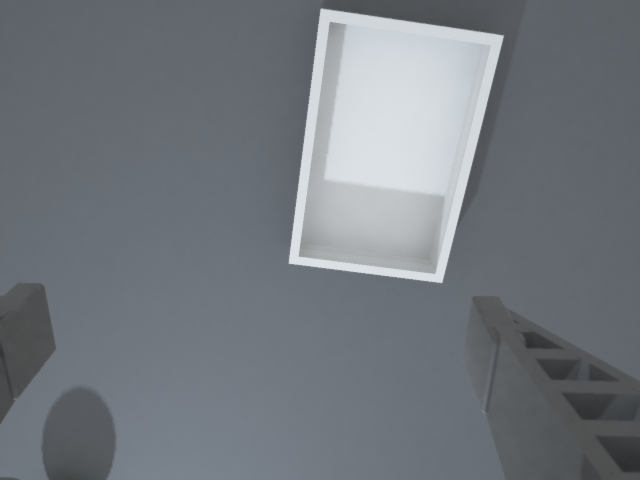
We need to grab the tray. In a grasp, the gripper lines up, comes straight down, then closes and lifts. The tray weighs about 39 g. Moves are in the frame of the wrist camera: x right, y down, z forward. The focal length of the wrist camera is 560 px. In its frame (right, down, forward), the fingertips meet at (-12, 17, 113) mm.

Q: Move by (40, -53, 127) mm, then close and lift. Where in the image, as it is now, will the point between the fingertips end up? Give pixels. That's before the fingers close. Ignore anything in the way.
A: (384, 156)

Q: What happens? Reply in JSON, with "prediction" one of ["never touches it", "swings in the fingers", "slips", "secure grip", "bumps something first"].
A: {"prediction": "secure grip"}

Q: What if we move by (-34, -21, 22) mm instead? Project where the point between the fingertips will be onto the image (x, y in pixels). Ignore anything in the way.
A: (128, 221)

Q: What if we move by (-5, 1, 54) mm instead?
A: (261, 301)

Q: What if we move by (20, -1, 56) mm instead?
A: (345, 291)

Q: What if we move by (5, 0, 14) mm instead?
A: (288, 313)

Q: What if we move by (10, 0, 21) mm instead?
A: (309, 309)

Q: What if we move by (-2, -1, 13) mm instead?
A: (257, 310)

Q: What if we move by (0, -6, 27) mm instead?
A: (270, 283)

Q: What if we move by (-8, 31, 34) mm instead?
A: (240, 422)
